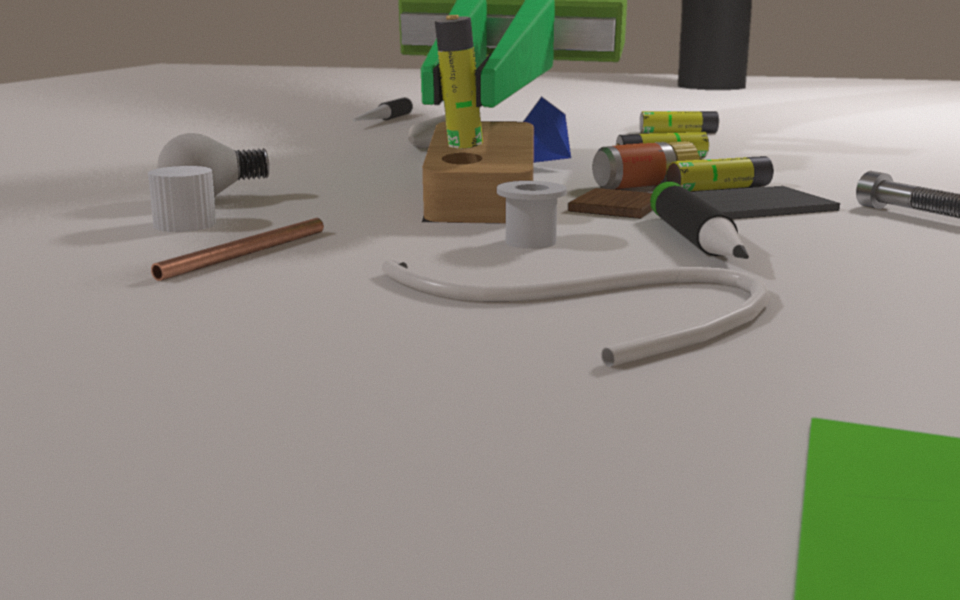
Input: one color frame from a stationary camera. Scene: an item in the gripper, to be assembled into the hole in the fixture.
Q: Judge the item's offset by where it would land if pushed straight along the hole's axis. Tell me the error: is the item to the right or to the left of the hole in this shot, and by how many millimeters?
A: To the right, 1.7 millimeters

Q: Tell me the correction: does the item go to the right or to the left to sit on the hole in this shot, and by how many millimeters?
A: To the left, 1.7 millimeters

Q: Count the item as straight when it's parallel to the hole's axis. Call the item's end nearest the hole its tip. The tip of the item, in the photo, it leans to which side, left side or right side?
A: right

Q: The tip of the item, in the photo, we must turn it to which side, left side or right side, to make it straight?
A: left

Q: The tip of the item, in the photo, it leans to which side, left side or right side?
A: right
